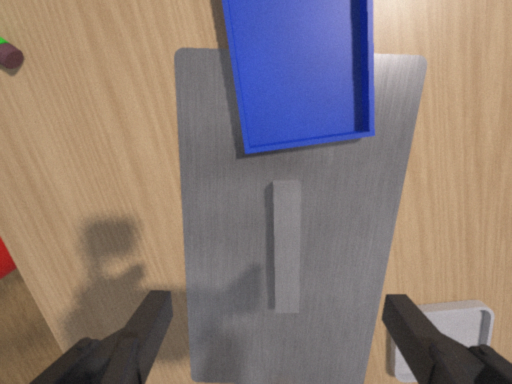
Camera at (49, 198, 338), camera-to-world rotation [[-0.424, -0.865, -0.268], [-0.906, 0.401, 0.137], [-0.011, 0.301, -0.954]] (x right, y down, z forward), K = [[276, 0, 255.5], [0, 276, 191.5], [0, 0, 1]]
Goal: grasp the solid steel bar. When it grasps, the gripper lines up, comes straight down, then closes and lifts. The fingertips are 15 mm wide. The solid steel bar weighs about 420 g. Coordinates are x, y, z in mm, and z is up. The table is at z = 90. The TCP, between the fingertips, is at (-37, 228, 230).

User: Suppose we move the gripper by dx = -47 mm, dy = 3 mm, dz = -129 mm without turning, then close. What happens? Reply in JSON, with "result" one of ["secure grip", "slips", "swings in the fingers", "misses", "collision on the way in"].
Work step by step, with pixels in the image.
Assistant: Open fingertips: (233, 250) and (337, 251)
Their height above the table: 11 mm
Way in: clear.
The fingers overlap it by 5 mm from their tips.
Width at the pads: 24 mm
Once gripped, the pads press on it head-on.
Weight: about 420 g
Center of mass: (286, 249), 1 mm horizontally from the middle of where it's gripped
The pads can hold that.
Answer: {"result": "secure grip"}
